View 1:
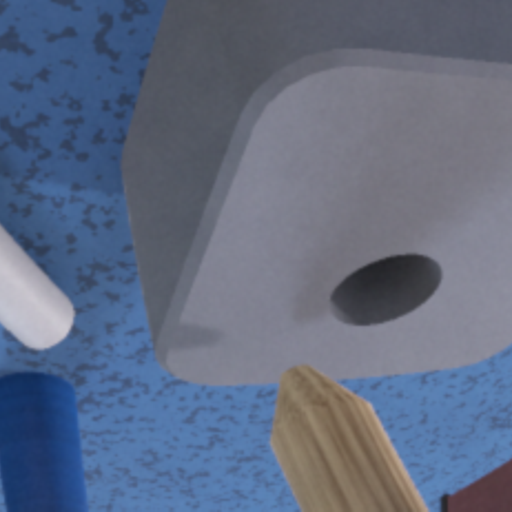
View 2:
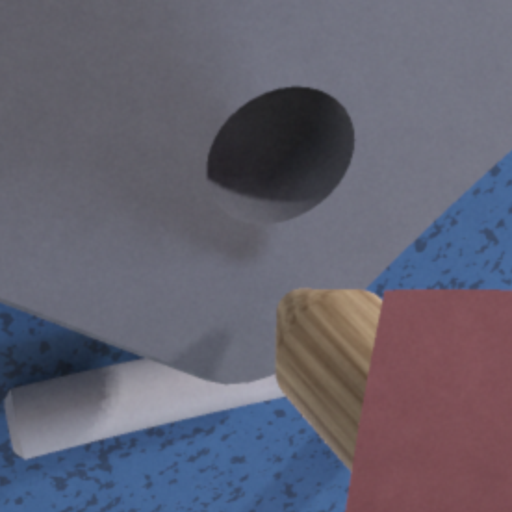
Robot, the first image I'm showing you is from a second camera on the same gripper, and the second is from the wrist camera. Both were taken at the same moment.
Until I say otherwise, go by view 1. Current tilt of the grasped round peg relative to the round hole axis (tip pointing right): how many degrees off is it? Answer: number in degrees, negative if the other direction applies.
-5
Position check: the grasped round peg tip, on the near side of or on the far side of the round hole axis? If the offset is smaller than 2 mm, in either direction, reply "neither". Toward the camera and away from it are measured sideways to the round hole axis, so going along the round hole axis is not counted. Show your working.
View 1: tip at (295,372), round hole at (386,291)
View 2: tip at (293,305), round hole at (282,158)
Let g be the gap along the axis, d the offset away from view 1's camera, and s the offset to the right in view 1
s ≈ -16.1 mm
In view 1 it looks 6.2 mm out along the axis: 0.85 g + 0.52 d + 0.04 s = 6.2
In view 2 it looks -8.8 mm across the axis (right is positive): 0.71 d + 0.7 s = -8.8
Solving: g = 5.9 mm, d = 3.5 mm
Answer: far side
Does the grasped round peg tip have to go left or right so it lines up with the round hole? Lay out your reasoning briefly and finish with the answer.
Tip at (295,372), round hole at (386,291)
Gap along the axis ≈ 5.8 mm
Pushed straight in, it lands at (284,339)
Its miss has a component of 112.8 px left
Scale that way ≈ 7.0 px/mm
Offset = 112.8 / 7.0 = 16.1 mm
Answer: right
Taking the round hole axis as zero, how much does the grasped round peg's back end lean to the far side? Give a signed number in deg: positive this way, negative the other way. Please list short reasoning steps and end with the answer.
If it were straight, the grasped round peg would be seen about 61° from end-on
It's seen about 70° from end-on
Its back end leans 70 - 61 = 9° to the far side, so its tip points to the near side
Answer: +9
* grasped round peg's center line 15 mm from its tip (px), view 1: (340,464)
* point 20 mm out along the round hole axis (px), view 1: (440,406)
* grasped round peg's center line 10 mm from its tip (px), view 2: (338,353)
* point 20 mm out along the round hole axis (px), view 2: (353,259)
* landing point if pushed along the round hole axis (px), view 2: (277,277)
